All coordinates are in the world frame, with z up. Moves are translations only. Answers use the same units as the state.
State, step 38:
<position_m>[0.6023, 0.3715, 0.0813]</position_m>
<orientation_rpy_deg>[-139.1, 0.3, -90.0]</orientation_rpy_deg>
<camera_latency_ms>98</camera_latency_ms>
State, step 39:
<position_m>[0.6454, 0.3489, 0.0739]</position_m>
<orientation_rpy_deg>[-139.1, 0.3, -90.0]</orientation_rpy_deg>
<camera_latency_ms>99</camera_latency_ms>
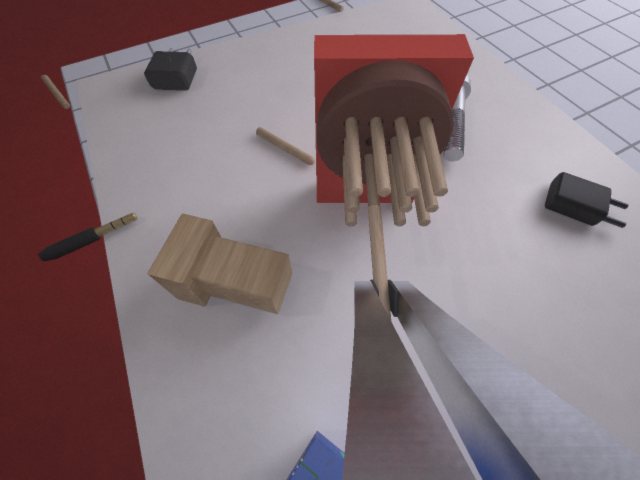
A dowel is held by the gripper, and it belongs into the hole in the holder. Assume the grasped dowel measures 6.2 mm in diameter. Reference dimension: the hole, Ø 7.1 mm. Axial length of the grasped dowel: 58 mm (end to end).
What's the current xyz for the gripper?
[0.6454, 0.3489, 0.0739]
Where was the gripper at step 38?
[0.6023, 0.3715, 0.0813]
